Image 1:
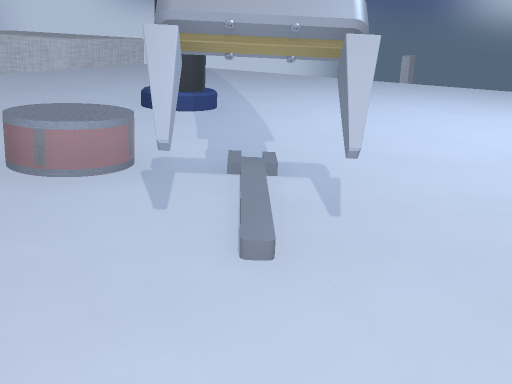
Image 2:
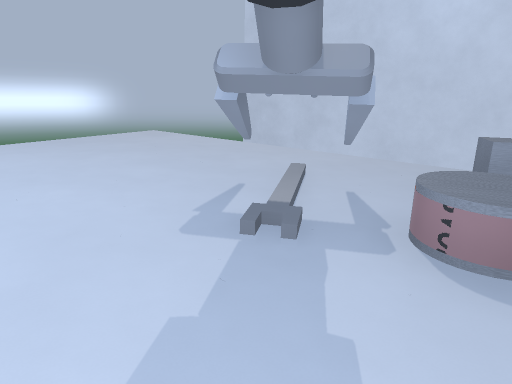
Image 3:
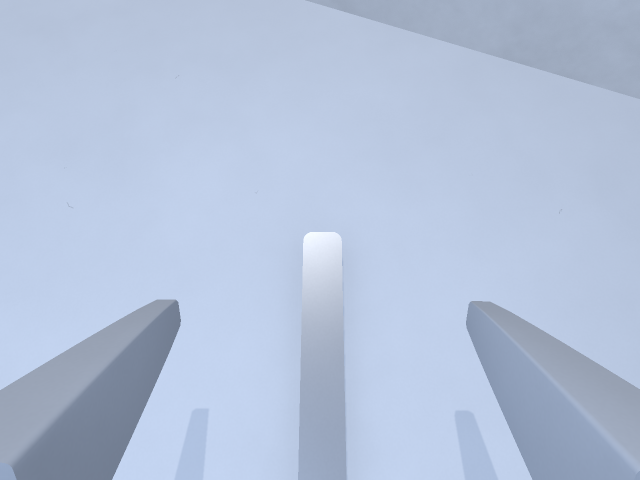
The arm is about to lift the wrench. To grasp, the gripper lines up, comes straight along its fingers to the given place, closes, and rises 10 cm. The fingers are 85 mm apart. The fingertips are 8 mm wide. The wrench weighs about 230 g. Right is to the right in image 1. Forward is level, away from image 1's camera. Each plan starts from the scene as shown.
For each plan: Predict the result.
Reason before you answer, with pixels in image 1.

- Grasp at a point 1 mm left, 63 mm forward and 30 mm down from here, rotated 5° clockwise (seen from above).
Open fingertips: [182, 173] and [325, 182]
Their height above the table: 10 mm
Way in: clear.
The fingers overlap it by 3 mm from their tips.
Width at the pads: 15 mm
Once gripped, the pads press on it about 10° from head-on.
Weight: about 230 g
Center of mass: [253, 187]
The pads can hold that.
Answer: It's held firmly, and lifts cleanly.

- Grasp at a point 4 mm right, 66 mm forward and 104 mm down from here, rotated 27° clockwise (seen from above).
Open fingertips: [198, 275] and [319, 306]
Their height above the table: -64 mm
Way in: a finger hits the table at [370, 181].
Answer: A finger hits the table on the way in.

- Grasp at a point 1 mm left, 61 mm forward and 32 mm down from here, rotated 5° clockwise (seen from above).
Open fingertips: [182, 178] and [325, 188]
Their height above the table: 7 mm
Way in: clear.
The fingers overlap it by 7 mm from their tips.
Width at the pads: 16 mm
Once gripped, the pads press on it about 5° from head-on.
Weight: about 230 g
Center of mass: [253, 187]
The pads can hold that.
Answer: It's held firmly, and lifts cleanly.

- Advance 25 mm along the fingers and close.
Open fingertips: [164, 193] and [350, 200]
Their height above the table: 22 mm
Way in: clear.
Between the pads: nothing. They close 14 mm short of it.
Answer: The fingers miss it, and close on air.

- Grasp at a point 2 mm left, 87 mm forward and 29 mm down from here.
Open fingertips: [185, 165] and [319, 170]
Their height above the table: 10 mm
Way in: clear.
The fingers overlap it by 3 mm from their tips.
Width at the pads: 14 mm
Once gripped, the pads press on it head-on.
Weight: about 230 g
Center of mass: [253, 187]
The pads can hold that.
Answer: It's held firmly, and lifts cleanly.
